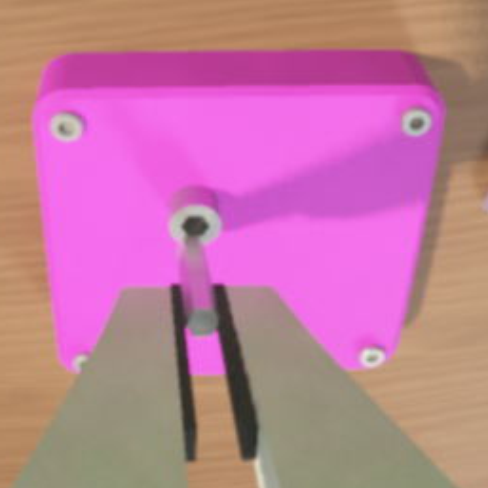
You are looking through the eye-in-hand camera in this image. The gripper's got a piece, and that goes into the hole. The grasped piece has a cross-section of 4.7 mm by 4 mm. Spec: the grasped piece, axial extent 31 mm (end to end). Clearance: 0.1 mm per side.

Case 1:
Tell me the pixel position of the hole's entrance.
[195, 226]

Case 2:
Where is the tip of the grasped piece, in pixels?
[190, 248]

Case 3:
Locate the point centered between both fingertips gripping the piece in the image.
[196, 296]

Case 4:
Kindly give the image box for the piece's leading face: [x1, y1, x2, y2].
[176, 236, 204, 260]

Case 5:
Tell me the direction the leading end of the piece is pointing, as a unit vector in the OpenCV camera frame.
[0.00, -0.17, 0.98]

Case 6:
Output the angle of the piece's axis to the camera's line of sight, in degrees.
18.8

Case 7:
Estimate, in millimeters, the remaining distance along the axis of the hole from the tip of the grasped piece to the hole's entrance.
2.6 mm

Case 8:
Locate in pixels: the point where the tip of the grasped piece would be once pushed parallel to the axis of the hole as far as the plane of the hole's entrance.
[189, 238]

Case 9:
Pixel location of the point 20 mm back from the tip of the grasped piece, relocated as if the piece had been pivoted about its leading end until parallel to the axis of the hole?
[195, 336]

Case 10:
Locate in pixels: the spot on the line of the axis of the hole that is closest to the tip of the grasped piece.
[195, 236]

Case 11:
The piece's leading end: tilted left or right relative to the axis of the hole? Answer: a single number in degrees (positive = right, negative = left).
-2.0

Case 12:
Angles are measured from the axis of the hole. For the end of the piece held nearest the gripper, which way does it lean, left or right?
right

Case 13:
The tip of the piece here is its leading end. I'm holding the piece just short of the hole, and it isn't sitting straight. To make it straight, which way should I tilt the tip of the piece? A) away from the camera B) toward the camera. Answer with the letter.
B

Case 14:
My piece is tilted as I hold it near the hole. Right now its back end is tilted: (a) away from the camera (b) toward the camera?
b

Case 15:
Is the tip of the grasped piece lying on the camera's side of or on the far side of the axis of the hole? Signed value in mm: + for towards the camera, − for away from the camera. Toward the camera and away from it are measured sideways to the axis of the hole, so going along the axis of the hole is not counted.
-2.4

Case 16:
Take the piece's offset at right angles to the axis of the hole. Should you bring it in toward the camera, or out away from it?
In toward the camera

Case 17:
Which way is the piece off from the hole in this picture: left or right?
left

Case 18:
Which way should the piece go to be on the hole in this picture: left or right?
right
